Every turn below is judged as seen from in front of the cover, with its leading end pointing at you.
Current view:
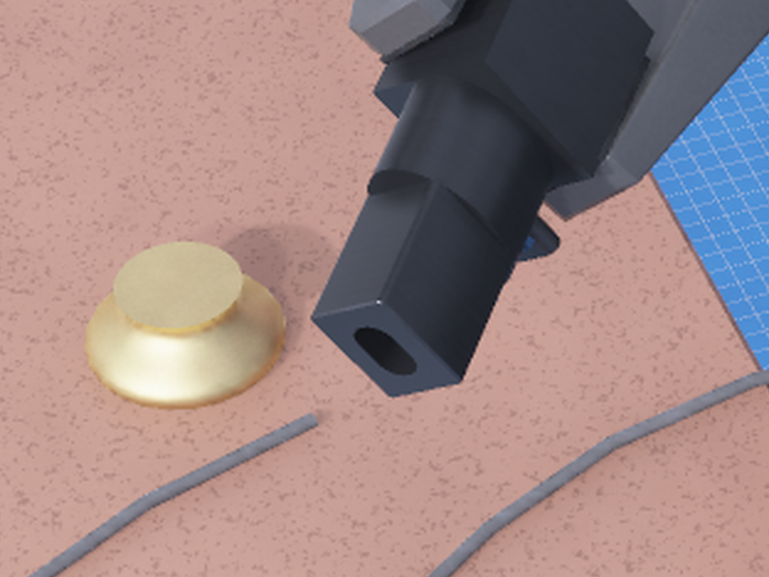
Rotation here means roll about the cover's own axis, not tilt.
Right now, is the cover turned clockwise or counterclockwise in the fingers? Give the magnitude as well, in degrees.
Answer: Clockwise, 11°

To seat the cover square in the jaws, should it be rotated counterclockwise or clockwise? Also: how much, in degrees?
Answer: Counterclockwise, 11°
